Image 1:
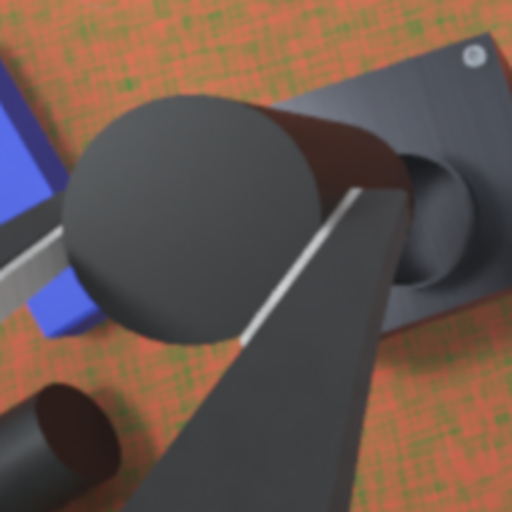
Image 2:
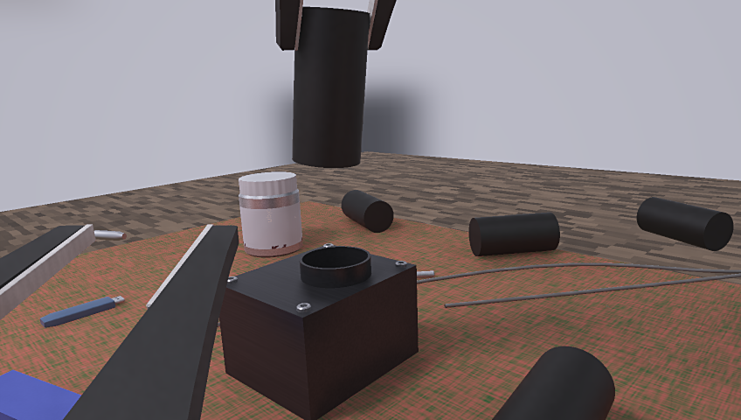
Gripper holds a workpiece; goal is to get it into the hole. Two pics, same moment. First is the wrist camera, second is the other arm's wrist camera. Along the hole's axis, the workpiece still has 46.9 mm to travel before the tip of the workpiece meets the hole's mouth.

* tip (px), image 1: (331, 203)
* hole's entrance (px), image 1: (402, 219)
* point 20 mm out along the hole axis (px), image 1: (379, 213)
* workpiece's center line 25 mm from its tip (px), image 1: (291, 208)
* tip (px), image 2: (326, 160)
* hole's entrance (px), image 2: (335, 256)
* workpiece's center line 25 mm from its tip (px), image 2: (328, 105)
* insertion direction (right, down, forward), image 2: [0.04, 0.97, 0.23]
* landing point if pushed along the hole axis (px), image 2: (332, 257)
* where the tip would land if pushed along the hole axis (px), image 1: (396, 220)

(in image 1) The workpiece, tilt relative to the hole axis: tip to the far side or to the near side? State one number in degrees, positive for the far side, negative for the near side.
5

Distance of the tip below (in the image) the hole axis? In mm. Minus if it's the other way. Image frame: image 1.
0.6

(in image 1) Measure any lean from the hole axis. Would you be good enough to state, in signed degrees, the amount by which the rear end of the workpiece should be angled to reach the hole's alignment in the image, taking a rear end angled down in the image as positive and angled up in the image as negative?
-5°

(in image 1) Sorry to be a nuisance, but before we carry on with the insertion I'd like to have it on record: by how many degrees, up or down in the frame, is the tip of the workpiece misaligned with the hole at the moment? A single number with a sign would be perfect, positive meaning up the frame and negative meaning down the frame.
+5°

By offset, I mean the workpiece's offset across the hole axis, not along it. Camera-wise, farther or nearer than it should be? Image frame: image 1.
Farther
